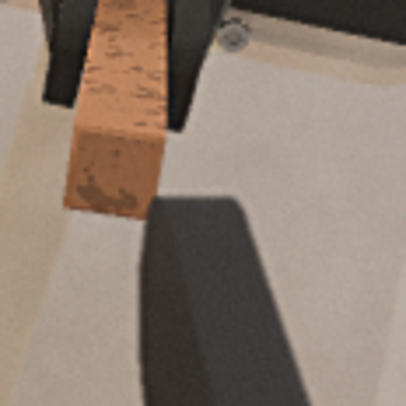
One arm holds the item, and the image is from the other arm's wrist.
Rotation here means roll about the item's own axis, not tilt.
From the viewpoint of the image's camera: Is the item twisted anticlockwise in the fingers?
Yes
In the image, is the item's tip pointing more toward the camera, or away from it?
Toward
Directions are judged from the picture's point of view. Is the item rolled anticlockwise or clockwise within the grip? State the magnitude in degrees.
Anticlockwise, 5°
